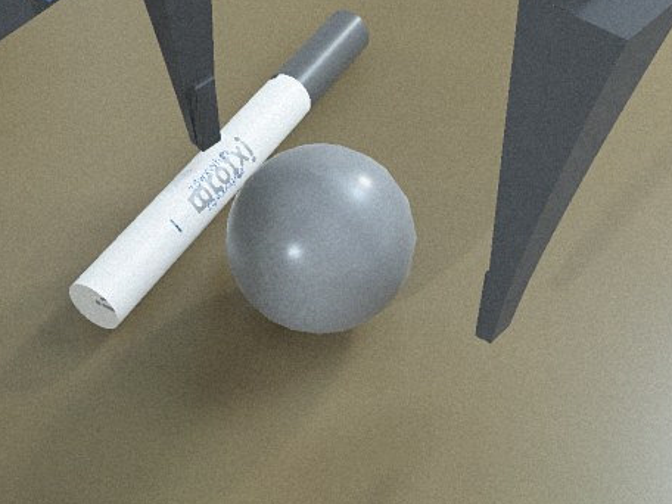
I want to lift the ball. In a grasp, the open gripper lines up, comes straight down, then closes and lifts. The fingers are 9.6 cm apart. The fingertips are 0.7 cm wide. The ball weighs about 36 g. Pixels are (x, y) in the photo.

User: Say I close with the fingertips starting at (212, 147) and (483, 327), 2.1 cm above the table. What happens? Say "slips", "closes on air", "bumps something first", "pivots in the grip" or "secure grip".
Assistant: secure grip
